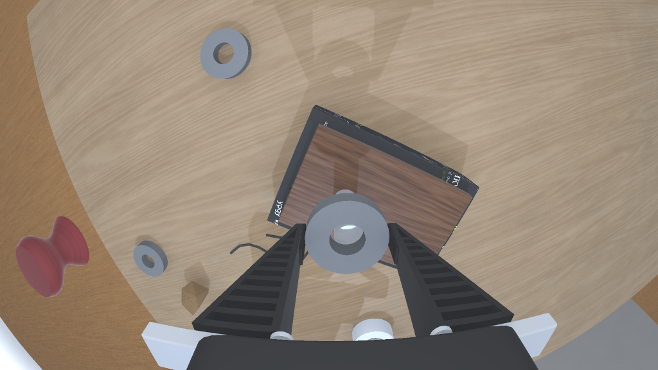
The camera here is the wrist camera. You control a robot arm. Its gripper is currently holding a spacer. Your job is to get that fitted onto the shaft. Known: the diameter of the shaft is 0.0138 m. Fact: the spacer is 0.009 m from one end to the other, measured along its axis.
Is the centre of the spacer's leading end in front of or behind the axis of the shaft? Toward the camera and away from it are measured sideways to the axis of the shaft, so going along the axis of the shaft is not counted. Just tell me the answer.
in front

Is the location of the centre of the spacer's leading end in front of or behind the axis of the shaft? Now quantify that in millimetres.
in front, 5.2 mm

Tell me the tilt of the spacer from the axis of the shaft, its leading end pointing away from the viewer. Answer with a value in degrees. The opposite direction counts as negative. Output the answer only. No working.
0

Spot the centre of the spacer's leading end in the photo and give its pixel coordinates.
[346, 229]

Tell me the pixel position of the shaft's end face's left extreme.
[334, 240]

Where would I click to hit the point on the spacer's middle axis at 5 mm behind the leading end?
[346, 235]

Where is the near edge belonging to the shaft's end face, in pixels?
[348, 225]

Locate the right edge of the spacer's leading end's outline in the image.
[385, 225]

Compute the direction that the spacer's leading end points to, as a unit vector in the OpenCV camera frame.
[0.00, -0.33, 0.94]

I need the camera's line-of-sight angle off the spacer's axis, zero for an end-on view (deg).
28°

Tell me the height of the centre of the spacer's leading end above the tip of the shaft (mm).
0.8 mm

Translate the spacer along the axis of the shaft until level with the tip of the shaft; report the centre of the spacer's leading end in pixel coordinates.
[346, 229]

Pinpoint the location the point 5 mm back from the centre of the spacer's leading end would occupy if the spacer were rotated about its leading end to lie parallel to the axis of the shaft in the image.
[346, 235]
